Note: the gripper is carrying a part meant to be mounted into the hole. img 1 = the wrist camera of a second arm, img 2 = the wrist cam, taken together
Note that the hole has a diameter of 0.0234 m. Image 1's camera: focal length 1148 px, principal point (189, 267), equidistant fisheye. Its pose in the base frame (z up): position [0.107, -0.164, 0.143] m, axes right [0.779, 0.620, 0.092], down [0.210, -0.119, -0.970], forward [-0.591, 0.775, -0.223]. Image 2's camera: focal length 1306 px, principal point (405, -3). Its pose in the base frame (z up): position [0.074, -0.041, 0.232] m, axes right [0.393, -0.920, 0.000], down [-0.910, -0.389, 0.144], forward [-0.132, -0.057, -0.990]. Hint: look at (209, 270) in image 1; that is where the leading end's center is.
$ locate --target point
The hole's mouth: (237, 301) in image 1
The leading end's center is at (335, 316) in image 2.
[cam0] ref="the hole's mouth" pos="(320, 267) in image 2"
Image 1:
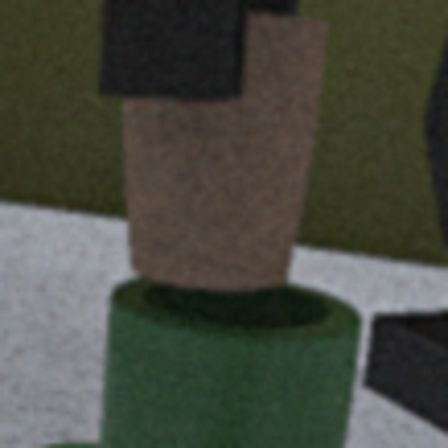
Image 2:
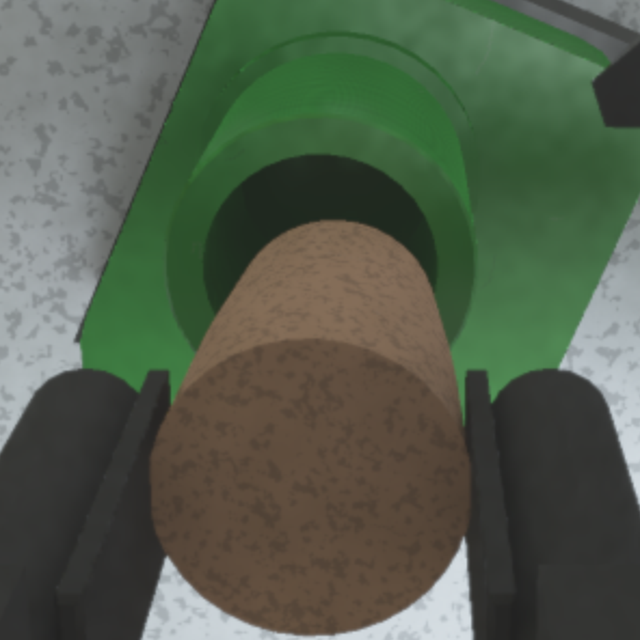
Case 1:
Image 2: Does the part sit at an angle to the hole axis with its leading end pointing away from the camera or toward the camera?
toward
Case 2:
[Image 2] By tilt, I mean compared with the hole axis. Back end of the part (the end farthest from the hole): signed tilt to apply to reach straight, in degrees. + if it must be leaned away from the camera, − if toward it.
-2°
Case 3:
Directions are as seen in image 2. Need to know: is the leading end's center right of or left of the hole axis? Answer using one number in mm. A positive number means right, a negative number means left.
2.2
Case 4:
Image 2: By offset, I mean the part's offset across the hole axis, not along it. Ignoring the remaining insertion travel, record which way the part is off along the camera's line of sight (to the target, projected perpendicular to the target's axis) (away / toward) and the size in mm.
Away, 3.2 mm
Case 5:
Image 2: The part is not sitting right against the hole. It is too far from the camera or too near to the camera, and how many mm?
Too far from the camera, by 3.2 mm.
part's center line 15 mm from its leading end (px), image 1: (217, 147)
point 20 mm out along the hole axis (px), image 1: (253, 140)
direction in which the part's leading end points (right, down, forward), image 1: [-0.07, 0.98, 0.21]
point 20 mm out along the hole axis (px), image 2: (304, 350)
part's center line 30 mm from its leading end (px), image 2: (311, 482)
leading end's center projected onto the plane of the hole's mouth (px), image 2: (337, 301)
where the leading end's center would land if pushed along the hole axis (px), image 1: (206, 300)
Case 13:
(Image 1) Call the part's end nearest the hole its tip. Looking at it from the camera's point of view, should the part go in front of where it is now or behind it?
behind
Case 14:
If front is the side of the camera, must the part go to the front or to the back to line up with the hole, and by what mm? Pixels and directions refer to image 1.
To the back, 0.9 mm.
